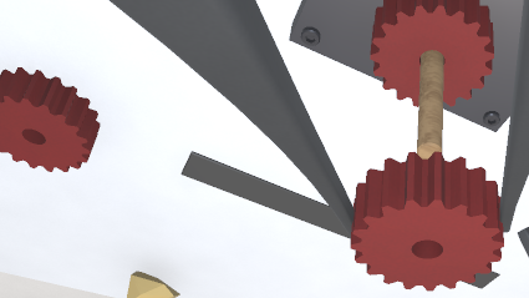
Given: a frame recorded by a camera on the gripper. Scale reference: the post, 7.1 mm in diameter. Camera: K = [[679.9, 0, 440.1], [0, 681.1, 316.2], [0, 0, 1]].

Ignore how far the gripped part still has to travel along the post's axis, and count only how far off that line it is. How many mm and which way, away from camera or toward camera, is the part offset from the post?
3.2 mm toward the camera.

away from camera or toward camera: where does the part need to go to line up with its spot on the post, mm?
away from camera, 3.2 mm
